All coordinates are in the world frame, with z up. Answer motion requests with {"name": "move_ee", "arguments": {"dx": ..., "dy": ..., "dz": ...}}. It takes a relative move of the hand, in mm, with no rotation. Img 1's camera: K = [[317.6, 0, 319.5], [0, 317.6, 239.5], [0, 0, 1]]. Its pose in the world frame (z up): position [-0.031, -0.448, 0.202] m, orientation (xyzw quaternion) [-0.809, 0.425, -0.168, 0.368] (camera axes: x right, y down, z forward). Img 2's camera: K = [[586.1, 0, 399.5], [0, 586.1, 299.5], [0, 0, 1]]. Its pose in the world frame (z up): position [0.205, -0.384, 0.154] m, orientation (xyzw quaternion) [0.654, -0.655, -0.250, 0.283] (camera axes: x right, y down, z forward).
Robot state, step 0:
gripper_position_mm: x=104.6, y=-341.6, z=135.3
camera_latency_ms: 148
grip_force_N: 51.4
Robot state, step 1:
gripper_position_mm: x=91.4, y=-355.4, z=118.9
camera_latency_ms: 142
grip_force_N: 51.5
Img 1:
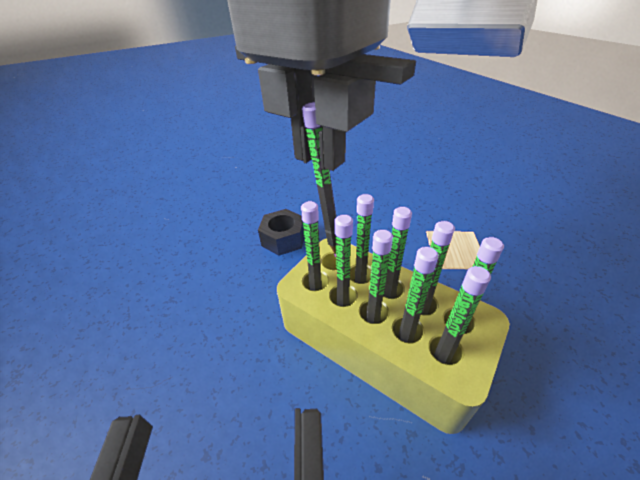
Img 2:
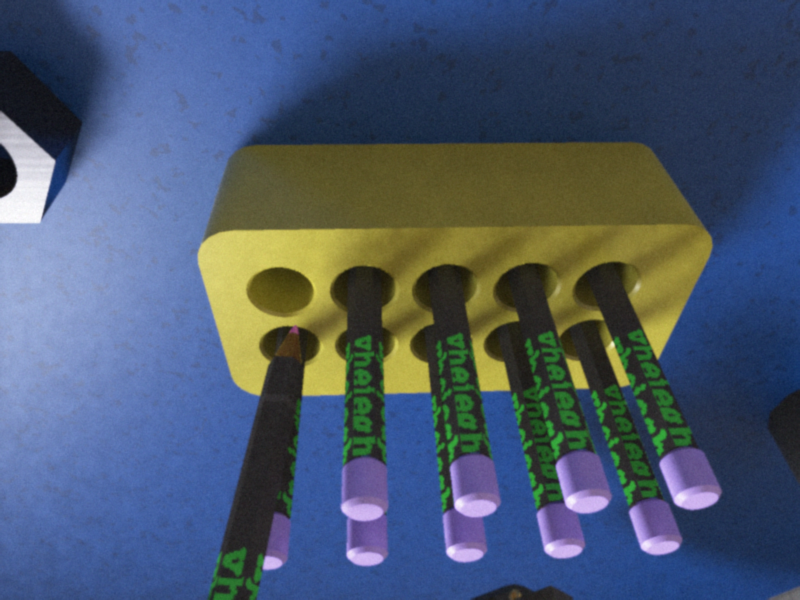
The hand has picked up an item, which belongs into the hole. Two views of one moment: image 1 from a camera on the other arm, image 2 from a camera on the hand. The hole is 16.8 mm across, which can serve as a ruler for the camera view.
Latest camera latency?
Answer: 142 ms
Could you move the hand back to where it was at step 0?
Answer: {"name": "move_ee", "arguments": {"dx": 13.2, "dy": 13.8, "dz": 16.4}}
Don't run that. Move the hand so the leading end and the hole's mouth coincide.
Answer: {"name": "move_ee", "arguments": {"dx": 2.9, "dy": 4.1, "dz": -9.3}}
